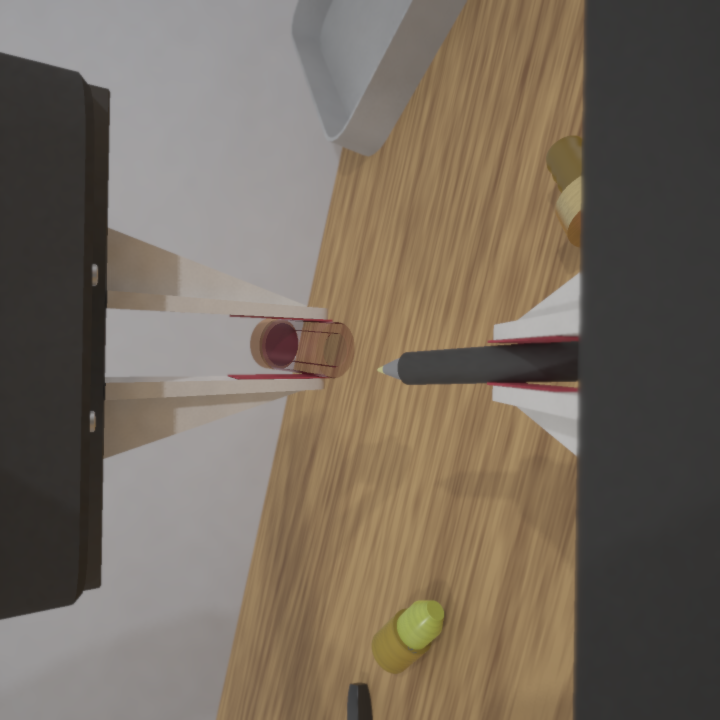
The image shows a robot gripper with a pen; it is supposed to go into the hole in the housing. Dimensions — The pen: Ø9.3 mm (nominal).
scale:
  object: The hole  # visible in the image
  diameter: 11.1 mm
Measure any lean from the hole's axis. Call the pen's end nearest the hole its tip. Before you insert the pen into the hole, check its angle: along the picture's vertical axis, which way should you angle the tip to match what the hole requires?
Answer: Up
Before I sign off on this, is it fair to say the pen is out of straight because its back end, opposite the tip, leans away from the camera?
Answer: No
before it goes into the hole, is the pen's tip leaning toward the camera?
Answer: no
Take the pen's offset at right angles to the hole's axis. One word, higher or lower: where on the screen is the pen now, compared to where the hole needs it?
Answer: lower
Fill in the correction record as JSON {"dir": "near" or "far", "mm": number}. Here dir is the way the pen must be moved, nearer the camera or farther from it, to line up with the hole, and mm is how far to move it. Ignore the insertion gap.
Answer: {"dir": "far", "mm": 2.1}
